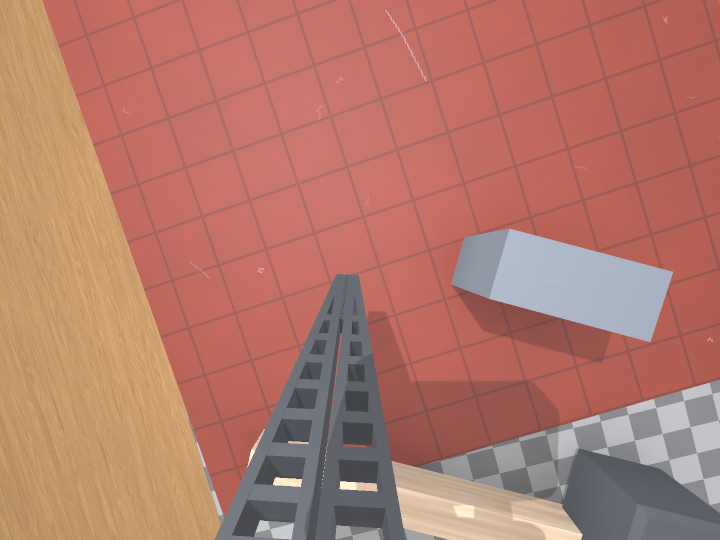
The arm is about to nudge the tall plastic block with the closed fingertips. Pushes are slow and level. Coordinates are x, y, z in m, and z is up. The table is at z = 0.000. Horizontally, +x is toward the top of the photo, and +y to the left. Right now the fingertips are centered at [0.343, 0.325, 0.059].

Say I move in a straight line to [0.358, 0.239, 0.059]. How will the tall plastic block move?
It slides, and turns clockwise by about 15° (seen from above).
